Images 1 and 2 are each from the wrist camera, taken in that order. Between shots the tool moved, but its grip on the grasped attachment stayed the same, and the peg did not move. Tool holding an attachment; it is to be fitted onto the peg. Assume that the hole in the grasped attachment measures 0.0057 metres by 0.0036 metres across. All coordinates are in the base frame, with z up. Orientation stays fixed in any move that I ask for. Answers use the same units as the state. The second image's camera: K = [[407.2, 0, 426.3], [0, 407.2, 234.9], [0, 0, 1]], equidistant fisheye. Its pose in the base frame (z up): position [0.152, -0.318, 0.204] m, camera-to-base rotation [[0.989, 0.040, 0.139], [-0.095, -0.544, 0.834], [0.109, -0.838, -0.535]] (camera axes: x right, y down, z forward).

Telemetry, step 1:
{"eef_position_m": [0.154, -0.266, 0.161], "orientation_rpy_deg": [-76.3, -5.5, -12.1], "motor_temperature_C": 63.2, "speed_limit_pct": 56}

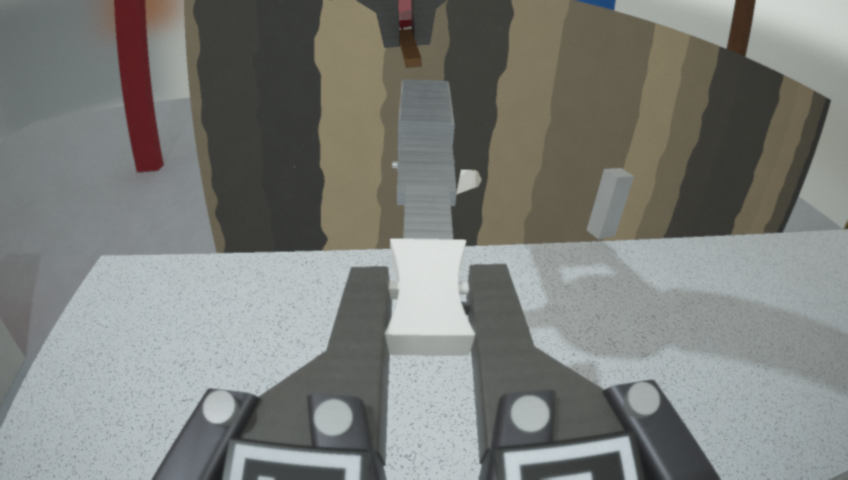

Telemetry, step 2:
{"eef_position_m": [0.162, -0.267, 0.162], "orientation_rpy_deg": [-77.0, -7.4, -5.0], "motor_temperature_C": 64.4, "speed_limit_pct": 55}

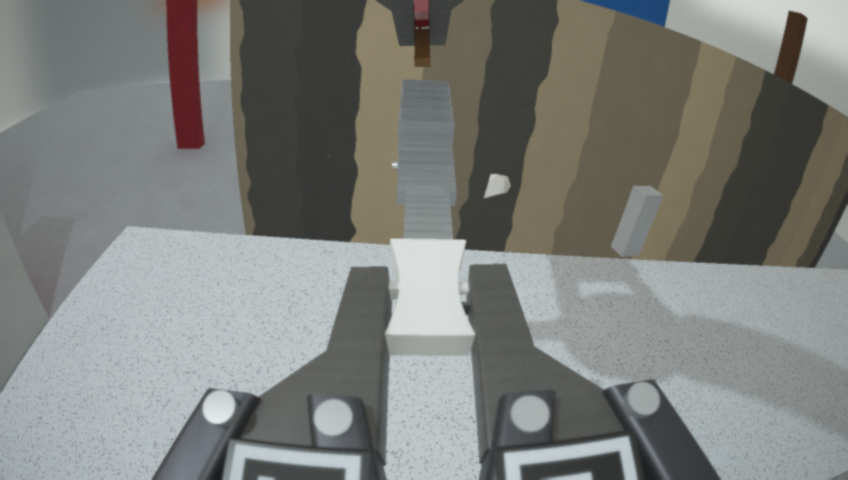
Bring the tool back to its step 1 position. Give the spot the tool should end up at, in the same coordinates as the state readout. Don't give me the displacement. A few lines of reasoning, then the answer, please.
Now at [0.162, -0.267, 0.162]
Move by [-0.008, 0.001, -0.001]
x: 0.162 - 0.008 = 0.154
y: -0.267 + 0.001 = -0.266
z: 0.162 - 0.001 = 0.161
Answer: [0.154, -0.266, 0.161]
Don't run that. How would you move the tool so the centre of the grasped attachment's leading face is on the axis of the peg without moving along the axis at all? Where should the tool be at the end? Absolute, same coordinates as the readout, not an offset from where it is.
[0.161, -0.267, 0.163]
